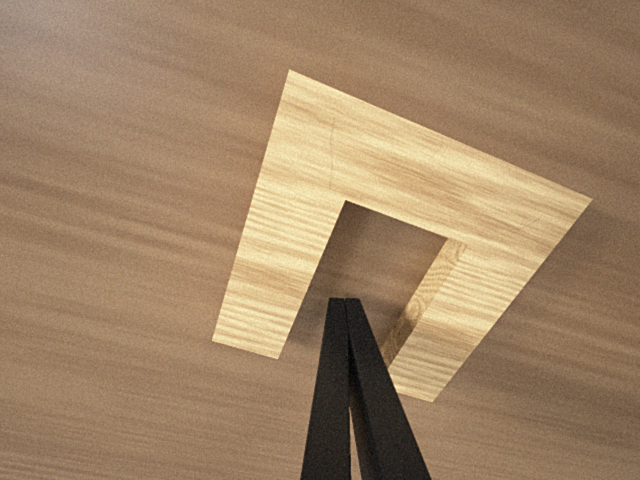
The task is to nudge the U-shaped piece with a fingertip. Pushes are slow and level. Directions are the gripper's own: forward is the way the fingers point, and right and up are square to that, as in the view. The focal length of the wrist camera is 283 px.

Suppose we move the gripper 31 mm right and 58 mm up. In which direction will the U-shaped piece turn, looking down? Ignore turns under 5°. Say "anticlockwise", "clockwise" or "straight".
straight

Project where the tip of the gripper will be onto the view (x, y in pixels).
(457, 167)
